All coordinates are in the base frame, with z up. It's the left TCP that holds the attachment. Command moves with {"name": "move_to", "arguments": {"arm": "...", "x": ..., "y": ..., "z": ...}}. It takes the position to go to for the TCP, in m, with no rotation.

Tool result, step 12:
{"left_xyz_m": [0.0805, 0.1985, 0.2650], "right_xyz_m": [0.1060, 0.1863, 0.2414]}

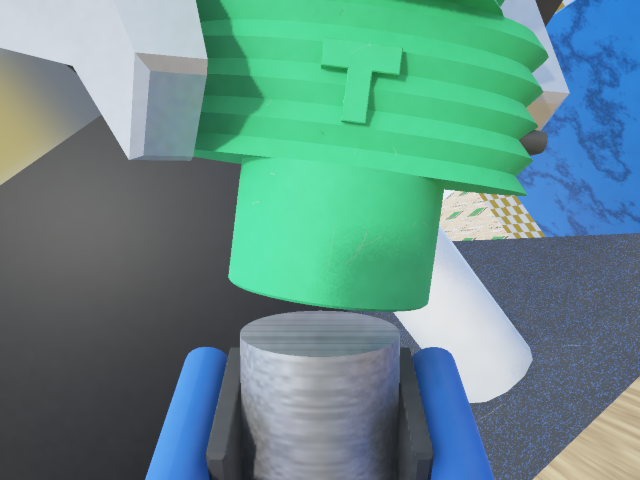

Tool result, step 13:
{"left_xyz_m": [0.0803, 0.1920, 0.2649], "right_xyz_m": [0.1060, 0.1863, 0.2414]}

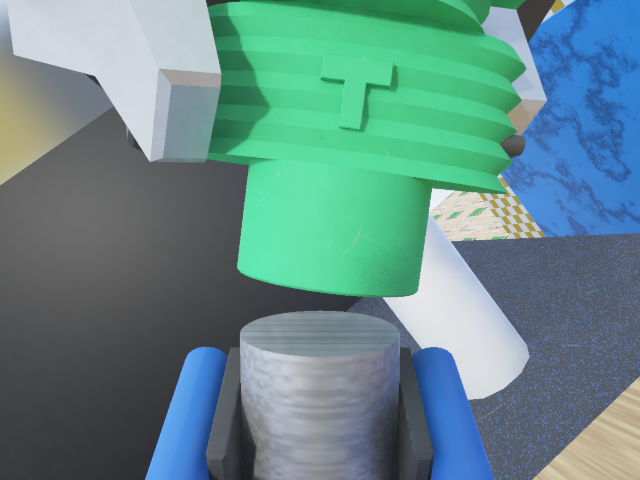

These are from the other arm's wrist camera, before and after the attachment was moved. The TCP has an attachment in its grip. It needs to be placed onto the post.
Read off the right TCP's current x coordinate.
0.1060

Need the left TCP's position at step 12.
[0.0805, 0.1985, 0.2650]
